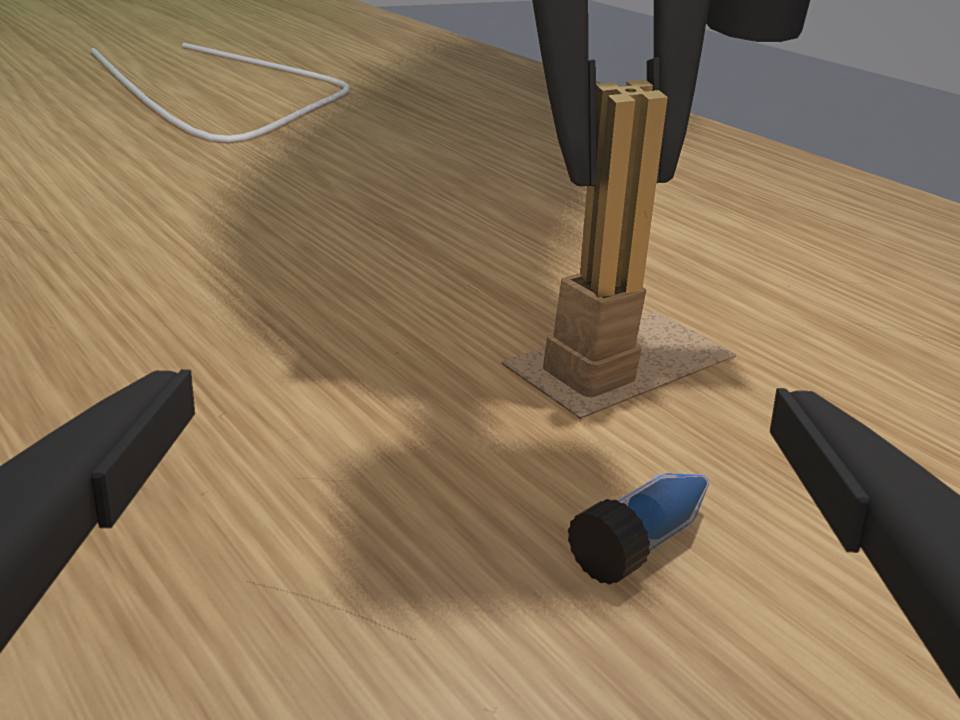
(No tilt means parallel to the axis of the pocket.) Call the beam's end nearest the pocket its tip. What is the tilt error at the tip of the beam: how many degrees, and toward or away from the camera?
7.1° away from the camera
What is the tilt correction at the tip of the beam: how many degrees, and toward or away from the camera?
7.1° toward the camera
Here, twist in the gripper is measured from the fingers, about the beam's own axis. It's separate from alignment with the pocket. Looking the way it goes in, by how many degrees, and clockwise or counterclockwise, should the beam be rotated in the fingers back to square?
It should be rotated 9.7° clockwise back to square.
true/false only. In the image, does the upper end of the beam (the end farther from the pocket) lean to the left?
true
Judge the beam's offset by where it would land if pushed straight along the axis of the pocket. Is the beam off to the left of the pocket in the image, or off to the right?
It's off to the right.
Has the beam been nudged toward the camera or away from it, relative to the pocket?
Toward it
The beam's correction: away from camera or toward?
Away from the camera.
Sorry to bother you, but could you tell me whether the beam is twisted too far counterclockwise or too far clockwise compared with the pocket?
Clockwise
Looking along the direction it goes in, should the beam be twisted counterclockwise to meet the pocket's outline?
Yes.
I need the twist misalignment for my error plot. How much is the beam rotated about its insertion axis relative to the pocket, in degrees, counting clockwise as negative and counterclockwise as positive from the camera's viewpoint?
-21.8°
